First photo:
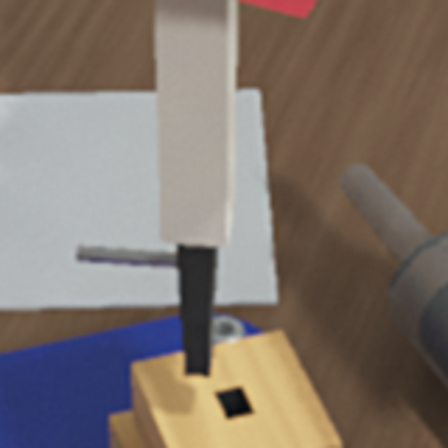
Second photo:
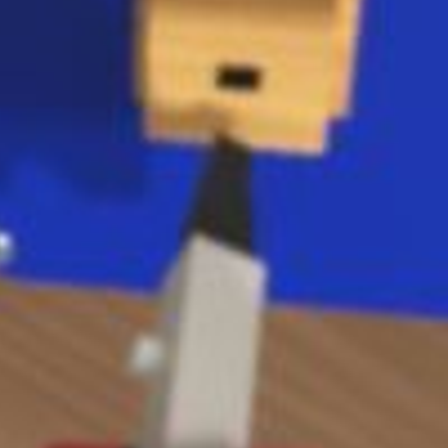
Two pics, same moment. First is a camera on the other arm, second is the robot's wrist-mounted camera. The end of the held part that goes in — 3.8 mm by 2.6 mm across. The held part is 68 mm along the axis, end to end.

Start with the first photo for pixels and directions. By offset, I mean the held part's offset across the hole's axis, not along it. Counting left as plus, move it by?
-3.4 mm

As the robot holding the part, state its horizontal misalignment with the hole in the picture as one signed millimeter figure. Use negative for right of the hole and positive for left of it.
+3.4 mm

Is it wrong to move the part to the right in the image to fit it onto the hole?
No

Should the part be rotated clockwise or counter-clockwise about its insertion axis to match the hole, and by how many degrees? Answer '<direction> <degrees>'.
counter-clockwise 24

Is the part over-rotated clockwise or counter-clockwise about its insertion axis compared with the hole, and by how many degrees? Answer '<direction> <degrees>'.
clockwise 24

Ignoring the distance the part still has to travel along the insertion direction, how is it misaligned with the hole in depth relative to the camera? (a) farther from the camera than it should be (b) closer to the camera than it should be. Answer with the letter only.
b

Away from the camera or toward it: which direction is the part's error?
Toward the camera.

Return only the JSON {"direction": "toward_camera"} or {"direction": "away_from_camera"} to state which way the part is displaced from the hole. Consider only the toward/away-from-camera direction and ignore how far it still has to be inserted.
{"direction": "toward_camera"}
